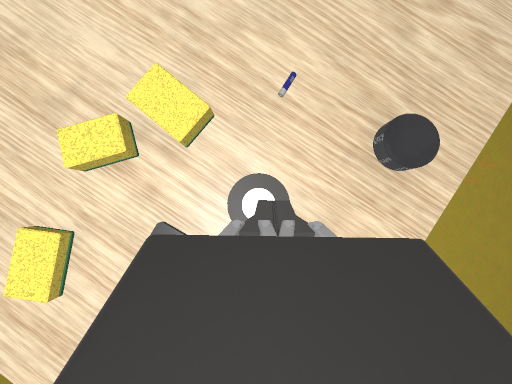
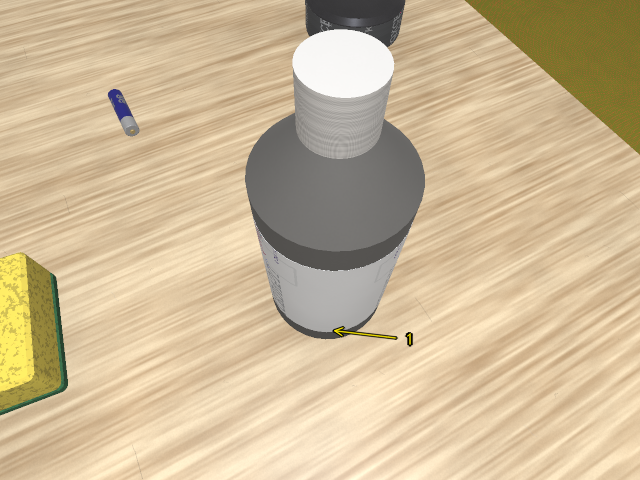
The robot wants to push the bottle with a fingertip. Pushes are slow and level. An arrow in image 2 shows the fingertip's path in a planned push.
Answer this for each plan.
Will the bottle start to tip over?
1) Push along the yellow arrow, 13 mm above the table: No
